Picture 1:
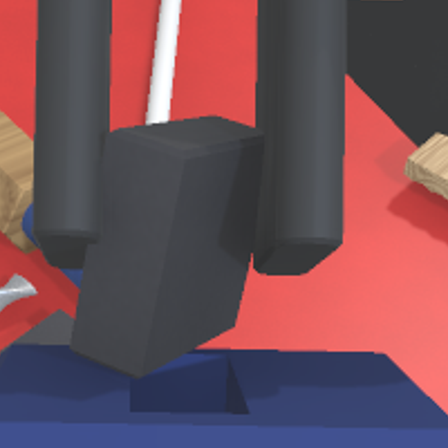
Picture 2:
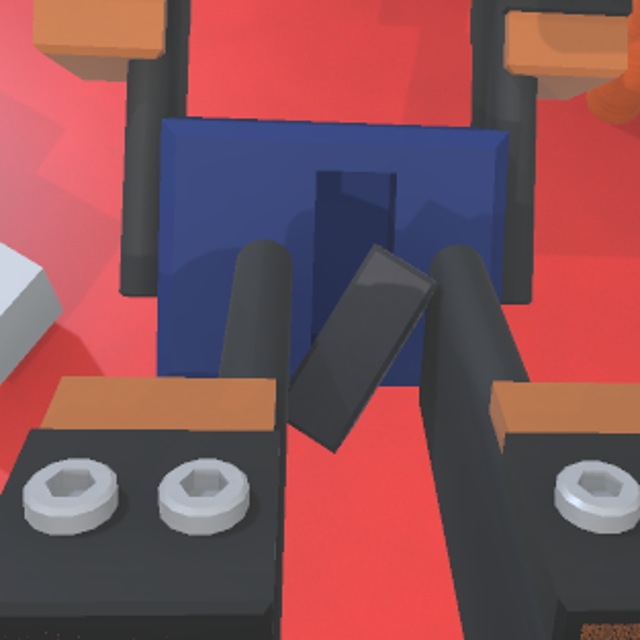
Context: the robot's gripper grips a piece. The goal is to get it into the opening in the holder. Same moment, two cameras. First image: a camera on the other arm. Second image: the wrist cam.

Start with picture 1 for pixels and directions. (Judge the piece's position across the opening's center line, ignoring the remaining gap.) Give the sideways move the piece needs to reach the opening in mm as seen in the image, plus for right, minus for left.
+3 mm
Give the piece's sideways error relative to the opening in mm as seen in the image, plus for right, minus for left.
-3 mm
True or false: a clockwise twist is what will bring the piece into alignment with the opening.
False
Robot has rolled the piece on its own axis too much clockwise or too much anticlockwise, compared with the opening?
clockwise
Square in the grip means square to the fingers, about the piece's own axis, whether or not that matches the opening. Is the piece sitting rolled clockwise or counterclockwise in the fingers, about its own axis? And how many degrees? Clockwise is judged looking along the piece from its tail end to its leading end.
Clockwise, 30°
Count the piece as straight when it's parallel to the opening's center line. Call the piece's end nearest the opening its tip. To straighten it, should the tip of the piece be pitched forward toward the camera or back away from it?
The tip should be pitched forward toward the camera.
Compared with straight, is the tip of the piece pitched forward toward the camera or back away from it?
The tip is pitched back away from the camera.
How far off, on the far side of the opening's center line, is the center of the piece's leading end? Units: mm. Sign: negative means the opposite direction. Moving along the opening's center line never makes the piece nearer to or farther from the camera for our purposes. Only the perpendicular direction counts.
9
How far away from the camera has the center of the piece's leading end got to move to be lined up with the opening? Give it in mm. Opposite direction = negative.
-9
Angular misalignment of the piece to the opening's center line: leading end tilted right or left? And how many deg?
Left, 10°
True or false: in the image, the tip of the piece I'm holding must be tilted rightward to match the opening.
True
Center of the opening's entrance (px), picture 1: [184, 380]
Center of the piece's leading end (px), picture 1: [156, 342]
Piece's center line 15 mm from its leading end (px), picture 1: [186, 196]
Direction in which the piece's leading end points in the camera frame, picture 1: [-0.21, 0.90, 0.39]
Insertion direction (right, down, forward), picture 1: [-0.04, 0.97, 0.24]
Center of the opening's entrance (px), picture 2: [353, 261]
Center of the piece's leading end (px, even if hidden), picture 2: [371, 337]
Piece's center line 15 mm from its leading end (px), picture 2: [359, 344]
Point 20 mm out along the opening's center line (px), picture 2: [364, 292]
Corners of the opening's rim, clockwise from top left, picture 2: [316, 170], [397, 172], [390, 351], [310, 350]
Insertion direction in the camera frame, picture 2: [-0.09, -0.08, 0.99]
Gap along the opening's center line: 2 mm
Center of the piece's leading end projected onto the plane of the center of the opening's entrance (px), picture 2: [370, 334]
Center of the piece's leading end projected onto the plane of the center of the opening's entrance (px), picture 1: [156, 357]
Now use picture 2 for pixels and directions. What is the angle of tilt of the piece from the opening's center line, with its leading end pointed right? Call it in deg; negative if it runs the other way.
9
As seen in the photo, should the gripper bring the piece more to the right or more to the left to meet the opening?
It should bring it more to the left.
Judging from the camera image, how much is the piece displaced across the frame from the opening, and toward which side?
2 mm toward the right
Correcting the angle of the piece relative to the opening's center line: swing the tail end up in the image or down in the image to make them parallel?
Down
